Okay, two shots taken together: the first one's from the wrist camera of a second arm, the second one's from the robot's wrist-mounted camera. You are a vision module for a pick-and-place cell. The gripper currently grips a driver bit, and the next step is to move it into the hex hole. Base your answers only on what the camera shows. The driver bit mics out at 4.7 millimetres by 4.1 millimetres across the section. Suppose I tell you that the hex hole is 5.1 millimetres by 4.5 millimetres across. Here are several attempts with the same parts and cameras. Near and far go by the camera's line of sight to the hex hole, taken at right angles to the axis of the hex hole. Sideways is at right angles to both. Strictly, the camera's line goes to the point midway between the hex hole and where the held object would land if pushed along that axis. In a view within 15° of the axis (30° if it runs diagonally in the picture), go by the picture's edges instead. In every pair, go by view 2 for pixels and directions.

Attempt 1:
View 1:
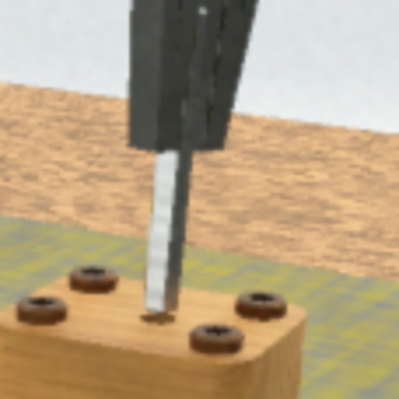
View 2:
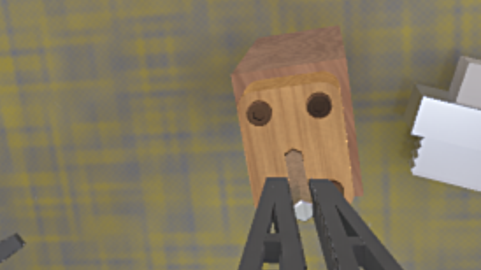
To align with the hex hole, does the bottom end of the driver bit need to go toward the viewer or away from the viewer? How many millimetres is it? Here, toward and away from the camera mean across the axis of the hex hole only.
0.0 mm
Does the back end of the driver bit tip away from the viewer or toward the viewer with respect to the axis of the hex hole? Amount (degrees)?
1° toward
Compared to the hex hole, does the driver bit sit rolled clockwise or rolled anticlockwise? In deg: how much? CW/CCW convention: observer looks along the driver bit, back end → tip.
1° clockwise
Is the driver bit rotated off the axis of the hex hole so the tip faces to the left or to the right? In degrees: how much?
6° left
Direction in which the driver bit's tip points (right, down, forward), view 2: [0.05, -0.26, 0.96]

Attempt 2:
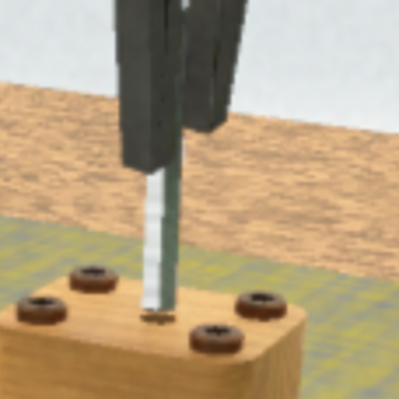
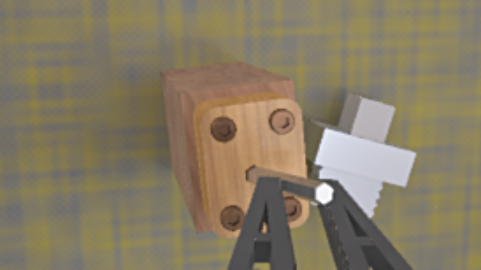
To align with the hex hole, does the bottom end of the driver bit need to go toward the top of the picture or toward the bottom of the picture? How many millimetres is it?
0.0 mm
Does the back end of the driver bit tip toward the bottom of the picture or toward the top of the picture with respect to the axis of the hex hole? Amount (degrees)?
7° up
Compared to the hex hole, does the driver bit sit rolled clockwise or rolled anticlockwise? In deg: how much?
11° clockwise
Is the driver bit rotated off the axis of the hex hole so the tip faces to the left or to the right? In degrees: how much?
12° left
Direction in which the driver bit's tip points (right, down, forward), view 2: [-0.37, -0.03, 0.93]

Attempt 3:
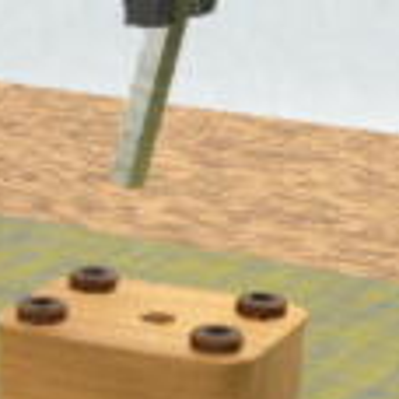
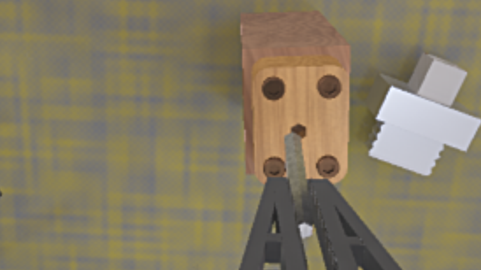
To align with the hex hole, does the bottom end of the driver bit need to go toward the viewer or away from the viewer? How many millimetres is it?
4.5 mm away
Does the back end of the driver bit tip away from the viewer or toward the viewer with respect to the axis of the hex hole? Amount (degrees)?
13° away
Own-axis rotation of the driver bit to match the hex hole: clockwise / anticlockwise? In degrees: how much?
4° anticlockwise
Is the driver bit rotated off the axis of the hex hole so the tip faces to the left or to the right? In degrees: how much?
4° right
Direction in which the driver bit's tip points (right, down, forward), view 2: [0.02, -0.54, 0.84]

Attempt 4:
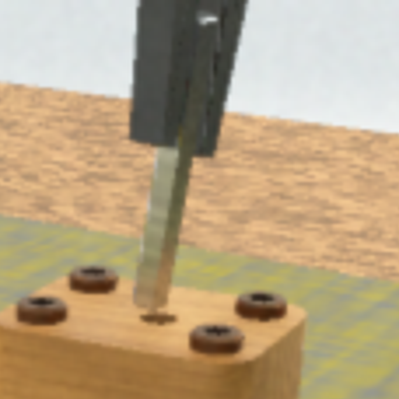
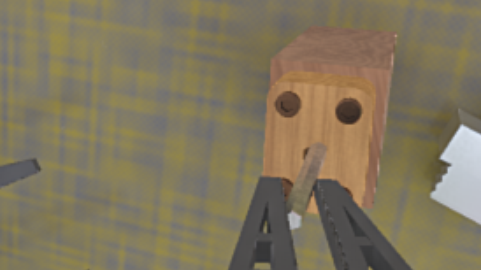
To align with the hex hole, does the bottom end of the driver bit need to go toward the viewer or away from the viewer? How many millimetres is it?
2.6 mm away
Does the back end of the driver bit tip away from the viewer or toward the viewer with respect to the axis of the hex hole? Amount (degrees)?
8° away
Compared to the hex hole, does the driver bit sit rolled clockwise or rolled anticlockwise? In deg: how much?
0°
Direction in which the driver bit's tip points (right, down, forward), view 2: [0.30, -0.40, 0.86]

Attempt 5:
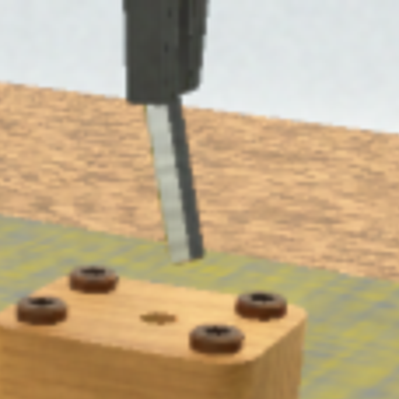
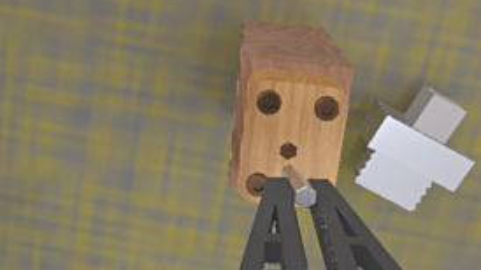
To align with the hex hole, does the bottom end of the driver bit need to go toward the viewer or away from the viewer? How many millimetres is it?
3.1 mm toward
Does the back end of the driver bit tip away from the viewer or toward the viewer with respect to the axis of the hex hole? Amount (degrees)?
13° toward
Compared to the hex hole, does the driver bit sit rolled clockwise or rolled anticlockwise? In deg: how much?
4° anticlockwise
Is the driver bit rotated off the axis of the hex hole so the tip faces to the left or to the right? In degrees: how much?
4° left
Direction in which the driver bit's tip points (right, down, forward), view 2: [0.01, -0.07, 1.00]
